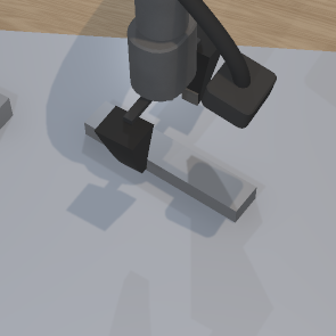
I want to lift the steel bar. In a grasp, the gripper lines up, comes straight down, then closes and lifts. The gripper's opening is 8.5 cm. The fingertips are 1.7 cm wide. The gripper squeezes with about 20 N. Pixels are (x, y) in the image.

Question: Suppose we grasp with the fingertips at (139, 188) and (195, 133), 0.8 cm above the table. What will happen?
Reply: It's held firmly, and lifts cleanly.
